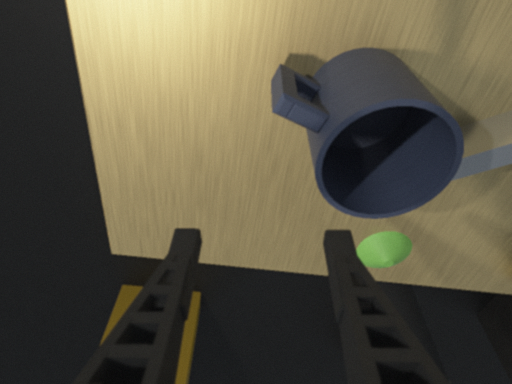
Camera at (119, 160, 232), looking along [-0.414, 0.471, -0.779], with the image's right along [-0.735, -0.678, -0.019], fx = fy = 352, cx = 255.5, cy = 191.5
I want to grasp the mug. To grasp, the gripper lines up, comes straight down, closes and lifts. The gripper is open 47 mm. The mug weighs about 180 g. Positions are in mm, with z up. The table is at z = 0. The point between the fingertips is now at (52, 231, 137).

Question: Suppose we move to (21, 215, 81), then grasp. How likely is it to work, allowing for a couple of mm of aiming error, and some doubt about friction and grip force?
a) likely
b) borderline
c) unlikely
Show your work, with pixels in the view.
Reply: Open fingertips: (281, 171) and (371, 172)
Their height above the table: 81 mm
Way in: clear.
Between the pads: nothing. They close 4 mm short of it.
Answer: c

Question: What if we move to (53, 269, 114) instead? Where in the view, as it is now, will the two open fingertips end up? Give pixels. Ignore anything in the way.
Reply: (159, 239) and (255, 240)

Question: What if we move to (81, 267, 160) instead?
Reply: (62, 295) and (197, 297)
